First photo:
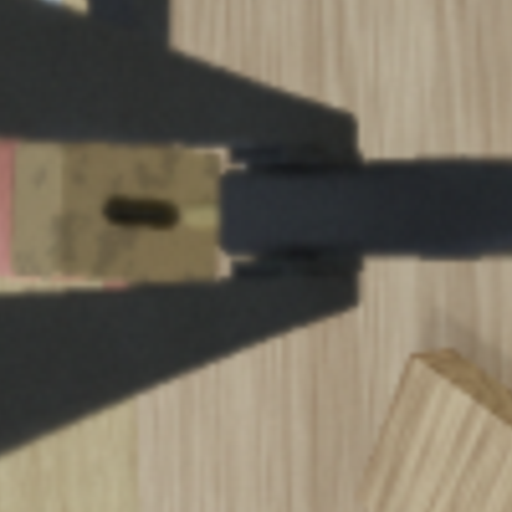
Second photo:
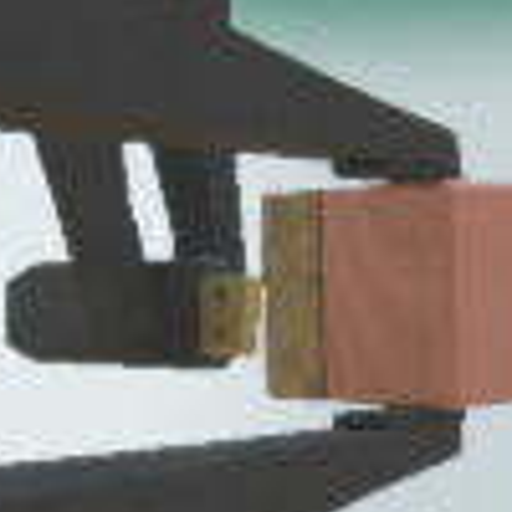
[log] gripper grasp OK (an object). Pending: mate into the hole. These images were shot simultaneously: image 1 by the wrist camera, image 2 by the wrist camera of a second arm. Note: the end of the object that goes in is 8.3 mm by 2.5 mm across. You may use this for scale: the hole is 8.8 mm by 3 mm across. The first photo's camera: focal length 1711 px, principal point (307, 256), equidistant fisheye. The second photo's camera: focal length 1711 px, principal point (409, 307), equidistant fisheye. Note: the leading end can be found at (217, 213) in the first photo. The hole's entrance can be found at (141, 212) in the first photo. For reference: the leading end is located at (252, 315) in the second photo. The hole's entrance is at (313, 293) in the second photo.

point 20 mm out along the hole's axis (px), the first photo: (273, 209)
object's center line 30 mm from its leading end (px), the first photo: (449, 208)
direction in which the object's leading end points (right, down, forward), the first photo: [-0.64, -0.01, 0.77]
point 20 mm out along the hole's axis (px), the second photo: (184, 294)
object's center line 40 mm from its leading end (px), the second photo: (33, 312)
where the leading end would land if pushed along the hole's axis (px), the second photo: (314, 315)
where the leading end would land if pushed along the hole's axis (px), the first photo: (160, 215)
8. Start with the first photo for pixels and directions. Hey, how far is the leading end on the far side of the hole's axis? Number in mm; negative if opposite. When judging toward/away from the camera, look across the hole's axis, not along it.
2.1
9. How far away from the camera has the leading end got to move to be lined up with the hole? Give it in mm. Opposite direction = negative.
-2.1
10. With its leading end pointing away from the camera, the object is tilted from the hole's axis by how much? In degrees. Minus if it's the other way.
0
